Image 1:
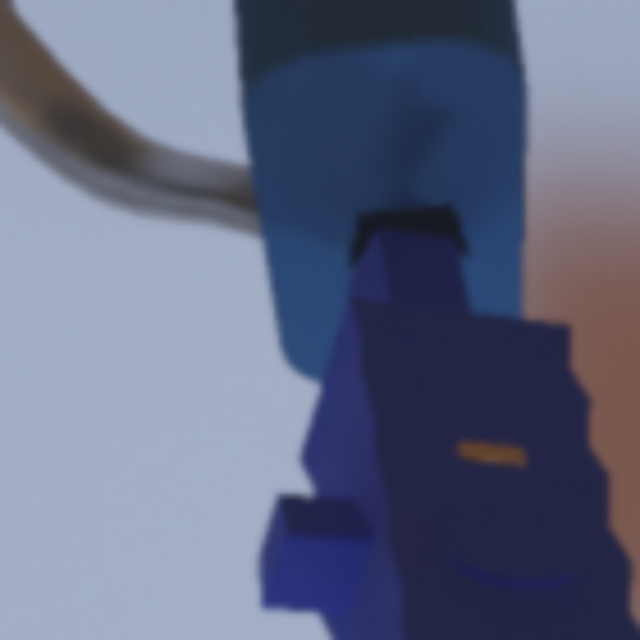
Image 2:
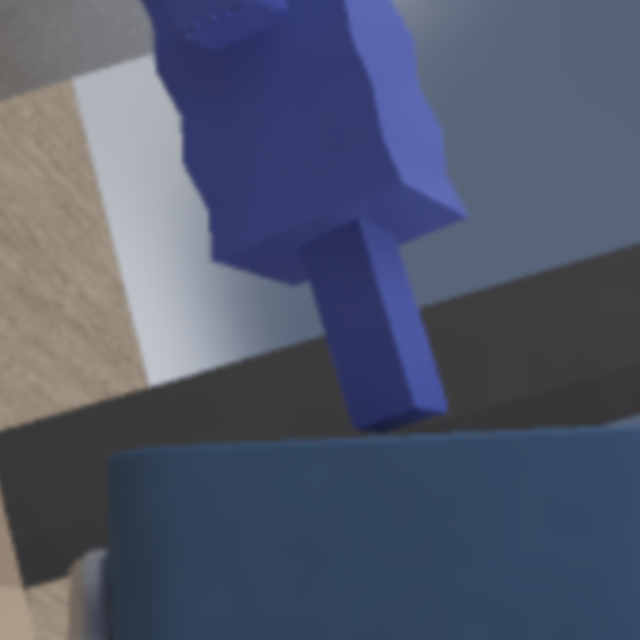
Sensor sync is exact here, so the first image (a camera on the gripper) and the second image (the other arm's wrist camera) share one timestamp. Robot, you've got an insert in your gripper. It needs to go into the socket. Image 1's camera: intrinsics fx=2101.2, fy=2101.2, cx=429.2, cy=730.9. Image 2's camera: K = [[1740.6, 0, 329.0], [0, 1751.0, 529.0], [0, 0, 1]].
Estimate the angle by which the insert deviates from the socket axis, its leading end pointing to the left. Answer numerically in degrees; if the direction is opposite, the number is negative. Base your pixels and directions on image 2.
-14
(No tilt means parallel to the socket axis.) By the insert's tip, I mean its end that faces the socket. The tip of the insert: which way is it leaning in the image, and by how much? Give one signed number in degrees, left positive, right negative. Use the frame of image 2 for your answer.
-14°
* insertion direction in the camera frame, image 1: [-0.09, -0.92, 0.38]
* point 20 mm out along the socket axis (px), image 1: (429, 440)
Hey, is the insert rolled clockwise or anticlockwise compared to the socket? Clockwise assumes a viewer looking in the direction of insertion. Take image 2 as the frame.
clockwise
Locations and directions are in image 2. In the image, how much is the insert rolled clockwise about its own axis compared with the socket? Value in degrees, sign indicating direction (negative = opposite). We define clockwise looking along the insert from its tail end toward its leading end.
19
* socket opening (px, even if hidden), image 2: (398, 448)
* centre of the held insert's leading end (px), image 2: (400, 421)
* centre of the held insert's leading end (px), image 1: (407, 260)
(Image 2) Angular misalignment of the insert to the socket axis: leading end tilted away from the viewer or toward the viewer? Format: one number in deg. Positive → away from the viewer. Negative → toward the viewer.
-3
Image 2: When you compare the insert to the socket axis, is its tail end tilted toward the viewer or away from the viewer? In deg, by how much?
3° away
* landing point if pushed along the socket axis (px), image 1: (404, 238)
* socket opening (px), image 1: (407, 236)
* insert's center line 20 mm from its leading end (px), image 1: (438, 426)
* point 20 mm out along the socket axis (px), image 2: (388, 210)
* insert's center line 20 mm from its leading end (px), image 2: (332, 196)
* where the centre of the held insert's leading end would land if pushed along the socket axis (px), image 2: (401, 448)
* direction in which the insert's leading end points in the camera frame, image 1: [-0.13, -0.79, 0.60]
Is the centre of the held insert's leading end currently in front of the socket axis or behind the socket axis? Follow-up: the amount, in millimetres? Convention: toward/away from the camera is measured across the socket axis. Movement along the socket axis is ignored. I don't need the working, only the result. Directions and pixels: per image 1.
0.2 mm behind
